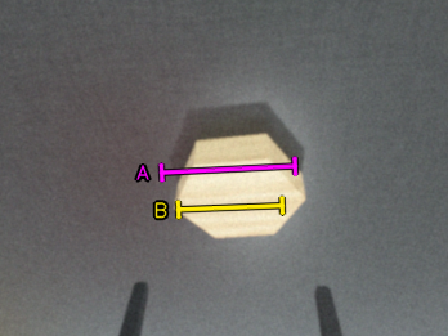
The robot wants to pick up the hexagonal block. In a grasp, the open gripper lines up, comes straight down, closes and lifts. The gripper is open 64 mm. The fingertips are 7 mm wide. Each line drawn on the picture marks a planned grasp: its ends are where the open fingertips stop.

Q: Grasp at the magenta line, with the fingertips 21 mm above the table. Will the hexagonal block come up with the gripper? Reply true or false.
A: false
